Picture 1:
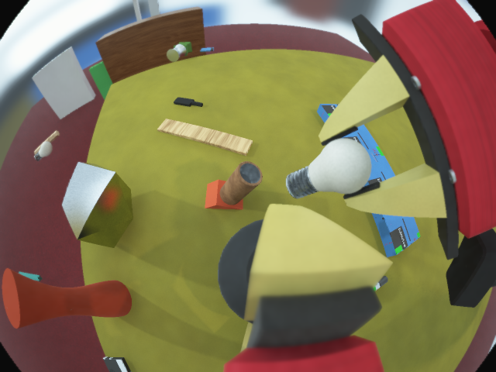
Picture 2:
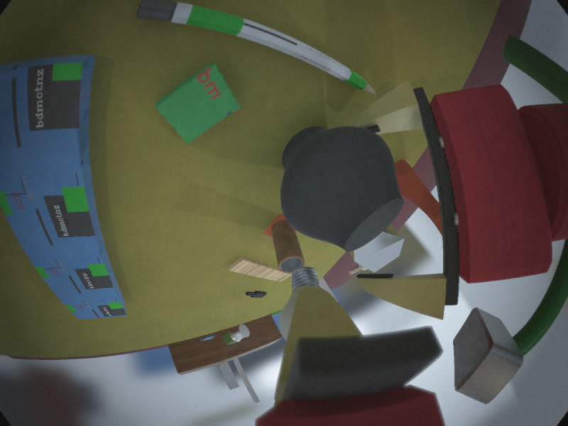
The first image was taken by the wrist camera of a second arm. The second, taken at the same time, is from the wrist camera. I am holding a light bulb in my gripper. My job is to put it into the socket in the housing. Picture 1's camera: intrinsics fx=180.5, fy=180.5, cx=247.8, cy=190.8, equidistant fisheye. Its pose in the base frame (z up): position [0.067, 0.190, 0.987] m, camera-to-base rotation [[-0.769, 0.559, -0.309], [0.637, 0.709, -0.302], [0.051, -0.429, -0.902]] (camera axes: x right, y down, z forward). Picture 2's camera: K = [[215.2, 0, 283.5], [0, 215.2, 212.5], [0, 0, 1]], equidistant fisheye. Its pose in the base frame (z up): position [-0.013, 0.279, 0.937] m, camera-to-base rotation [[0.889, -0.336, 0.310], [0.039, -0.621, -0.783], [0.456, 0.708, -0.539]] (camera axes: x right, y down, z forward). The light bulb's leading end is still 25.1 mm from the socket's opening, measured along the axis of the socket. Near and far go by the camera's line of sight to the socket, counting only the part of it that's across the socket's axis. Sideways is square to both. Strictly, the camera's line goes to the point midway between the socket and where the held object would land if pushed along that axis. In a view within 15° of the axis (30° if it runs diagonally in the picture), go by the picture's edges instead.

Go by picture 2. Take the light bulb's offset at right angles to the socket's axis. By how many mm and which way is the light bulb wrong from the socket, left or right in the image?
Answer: 5.6 mm right

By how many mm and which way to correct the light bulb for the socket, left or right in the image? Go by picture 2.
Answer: 5.6 mm left

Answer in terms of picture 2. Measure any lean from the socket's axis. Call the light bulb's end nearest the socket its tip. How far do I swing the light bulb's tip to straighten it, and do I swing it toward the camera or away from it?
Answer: 13°, toward the camera

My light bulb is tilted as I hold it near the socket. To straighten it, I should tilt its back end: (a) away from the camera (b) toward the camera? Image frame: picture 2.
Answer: a

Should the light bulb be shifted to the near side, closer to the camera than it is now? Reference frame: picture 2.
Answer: No
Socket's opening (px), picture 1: (250, 173)
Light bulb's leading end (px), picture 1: (293, 186)
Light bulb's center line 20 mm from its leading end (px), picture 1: (326, 173)
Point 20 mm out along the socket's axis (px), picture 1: (266, 156)
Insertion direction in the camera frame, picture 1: [-0.43, 0.39, 0.82]
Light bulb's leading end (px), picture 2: (304, 275)
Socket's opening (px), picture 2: (291, 265)
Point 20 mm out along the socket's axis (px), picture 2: (298, 289)
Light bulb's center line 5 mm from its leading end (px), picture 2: (305, 282)
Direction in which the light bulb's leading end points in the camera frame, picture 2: [0.02, -0.45, 0.89]
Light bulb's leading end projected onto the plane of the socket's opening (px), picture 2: (294, 241)
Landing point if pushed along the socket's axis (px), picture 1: (268, 202)
